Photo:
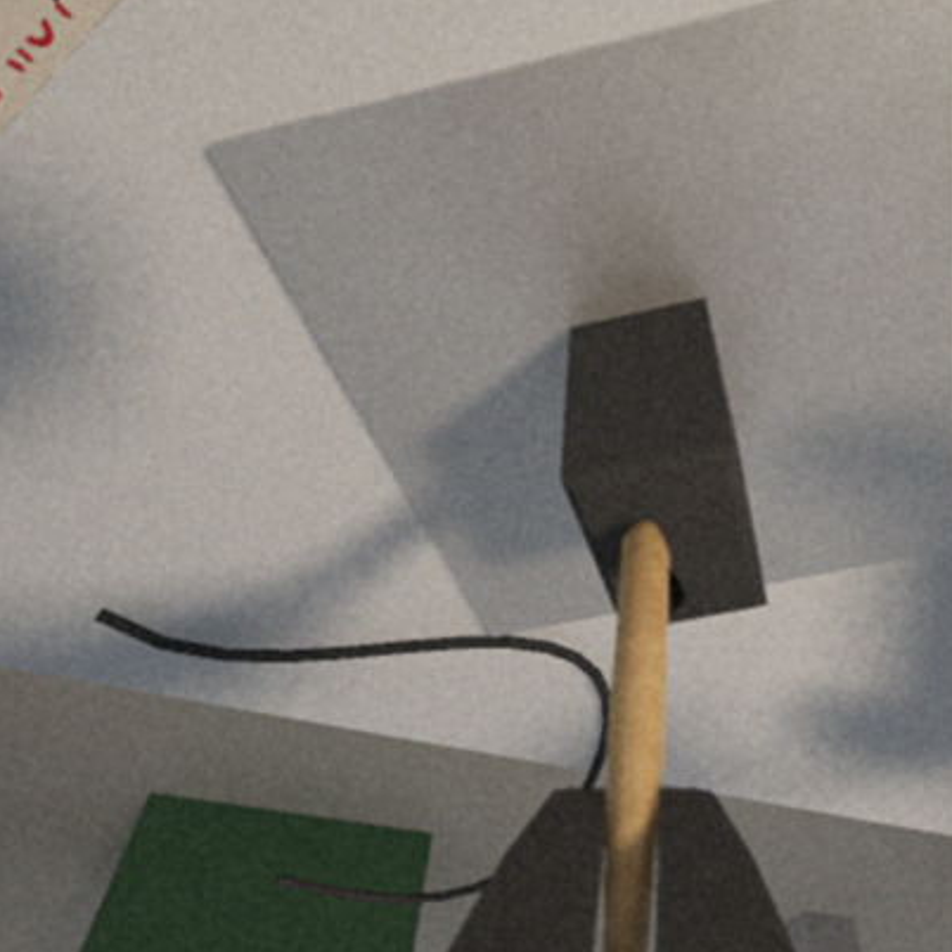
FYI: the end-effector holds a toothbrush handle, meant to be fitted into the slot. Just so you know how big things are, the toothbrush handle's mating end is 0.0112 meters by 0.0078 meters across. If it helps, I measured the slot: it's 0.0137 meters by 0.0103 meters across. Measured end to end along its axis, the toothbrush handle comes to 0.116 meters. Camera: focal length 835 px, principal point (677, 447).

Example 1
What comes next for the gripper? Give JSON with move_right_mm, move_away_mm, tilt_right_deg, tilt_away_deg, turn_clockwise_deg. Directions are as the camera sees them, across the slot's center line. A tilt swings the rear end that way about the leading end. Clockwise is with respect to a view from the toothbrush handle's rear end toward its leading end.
{"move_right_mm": 1.9, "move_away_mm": 18.5, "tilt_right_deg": 4, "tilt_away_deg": 0, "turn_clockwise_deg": 2}
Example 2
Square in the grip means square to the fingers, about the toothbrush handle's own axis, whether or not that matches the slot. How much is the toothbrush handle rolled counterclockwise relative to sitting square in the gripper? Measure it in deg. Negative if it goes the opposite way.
15
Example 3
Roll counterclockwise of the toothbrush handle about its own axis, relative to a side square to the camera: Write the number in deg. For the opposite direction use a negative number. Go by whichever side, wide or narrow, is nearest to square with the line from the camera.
18
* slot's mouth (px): (659, 593)
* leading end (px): (646, 533)
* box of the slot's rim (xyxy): [633, 571, 685, 613]
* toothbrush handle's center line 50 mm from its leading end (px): (634, 775)
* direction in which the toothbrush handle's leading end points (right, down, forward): [0.01, -0.64, 0.77]
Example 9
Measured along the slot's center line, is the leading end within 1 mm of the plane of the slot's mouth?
yes
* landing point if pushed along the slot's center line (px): (646, 531)
